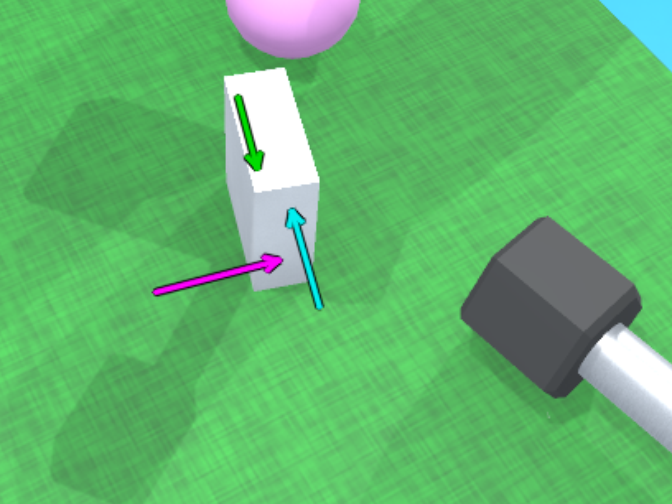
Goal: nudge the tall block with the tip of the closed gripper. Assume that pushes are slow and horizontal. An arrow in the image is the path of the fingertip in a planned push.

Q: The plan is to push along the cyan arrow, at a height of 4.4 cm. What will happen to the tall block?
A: It slides along with almost no turn.
